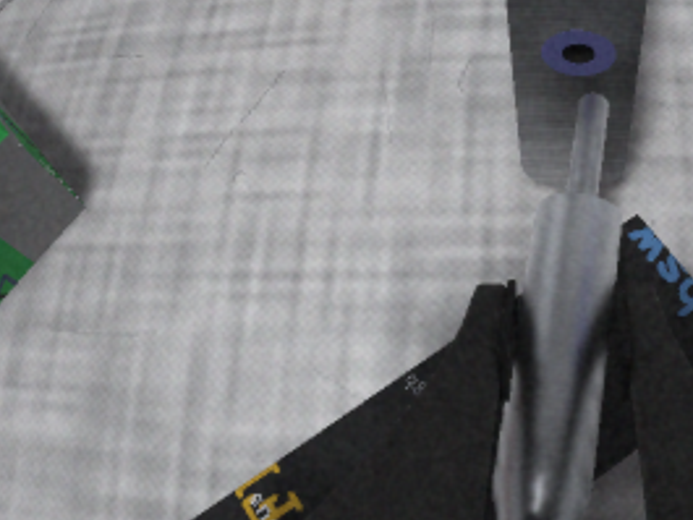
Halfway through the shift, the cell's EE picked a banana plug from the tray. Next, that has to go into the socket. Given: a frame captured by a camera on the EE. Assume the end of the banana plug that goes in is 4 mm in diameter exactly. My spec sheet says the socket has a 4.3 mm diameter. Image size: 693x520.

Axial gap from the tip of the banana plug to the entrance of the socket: 2.1 mm
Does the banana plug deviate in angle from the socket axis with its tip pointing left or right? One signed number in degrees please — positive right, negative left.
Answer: 4
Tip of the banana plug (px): (594,99)
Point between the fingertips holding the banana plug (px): (564,300)
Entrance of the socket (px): (578,53)
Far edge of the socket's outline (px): (578,63)
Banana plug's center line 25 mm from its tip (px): (571,266)
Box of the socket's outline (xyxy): [561, 43, 595, 63]
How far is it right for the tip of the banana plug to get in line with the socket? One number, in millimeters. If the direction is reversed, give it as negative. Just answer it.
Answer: -2.3
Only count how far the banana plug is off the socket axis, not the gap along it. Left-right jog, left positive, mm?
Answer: 2.3 mm
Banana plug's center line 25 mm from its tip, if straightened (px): (588,272)
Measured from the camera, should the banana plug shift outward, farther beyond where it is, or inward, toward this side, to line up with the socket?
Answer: Inward
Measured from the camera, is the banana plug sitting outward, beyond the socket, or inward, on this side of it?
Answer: Outward
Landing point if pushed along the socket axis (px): (595,86)
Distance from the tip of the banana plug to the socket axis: 7.6 mm
